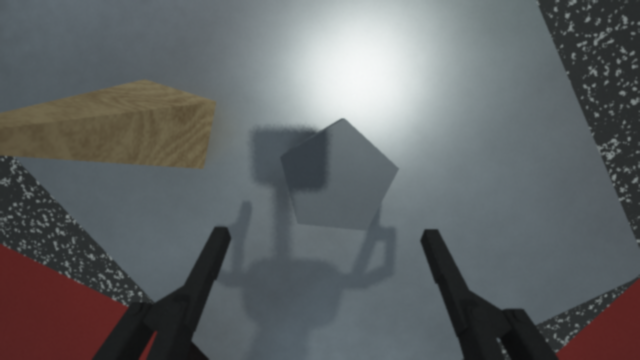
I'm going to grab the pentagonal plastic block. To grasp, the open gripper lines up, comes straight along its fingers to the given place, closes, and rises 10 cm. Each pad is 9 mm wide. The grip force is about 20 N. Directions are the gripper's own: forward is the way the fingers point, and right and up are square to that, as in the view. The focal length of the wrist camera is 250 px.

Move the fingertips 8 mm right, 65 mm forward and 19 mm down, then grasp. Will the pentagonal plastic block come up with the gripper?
Yes.
